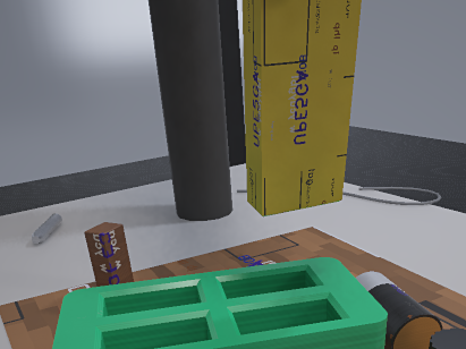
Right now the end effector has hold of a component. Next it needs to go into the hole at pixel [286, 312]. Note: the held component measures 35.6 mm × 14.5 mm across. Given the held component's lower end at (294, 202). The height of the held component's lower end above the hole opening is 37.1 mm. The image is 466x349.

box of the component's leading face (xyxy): [250, 189, 338, 216]
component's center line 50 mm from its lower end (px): (299, 65)
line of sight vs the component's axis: 66 degrees
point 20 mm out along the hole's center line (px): (285, 266)
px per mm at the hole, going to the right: 2.5
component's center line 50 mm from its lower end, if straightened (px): (292, 62)
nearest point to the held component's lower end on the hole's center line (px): (284, 222)
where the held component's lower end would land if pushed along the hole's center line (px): (295, 285)
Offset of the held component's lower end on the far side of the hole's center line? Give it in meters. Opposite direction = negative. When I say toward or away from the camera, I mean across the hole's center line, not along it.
0.0243
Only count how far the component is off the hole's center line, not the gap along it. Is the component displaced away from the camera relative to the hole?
Yes
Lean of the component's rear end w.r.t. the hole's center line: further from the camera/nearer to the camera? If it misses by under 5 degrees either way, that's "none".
nearer
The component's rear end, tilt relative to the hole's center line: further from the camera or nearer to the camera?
nearer
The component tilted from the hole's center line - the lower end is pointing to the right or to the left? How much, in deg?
left, 3 degrees
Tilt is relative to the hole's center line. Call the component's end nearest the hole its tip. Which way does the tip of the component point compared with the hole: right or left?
Left
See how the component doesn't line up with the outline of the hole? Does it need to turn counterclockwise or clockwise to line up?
clockwise
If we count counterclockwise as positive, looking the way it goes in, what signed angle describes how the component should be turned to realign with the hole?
-11°
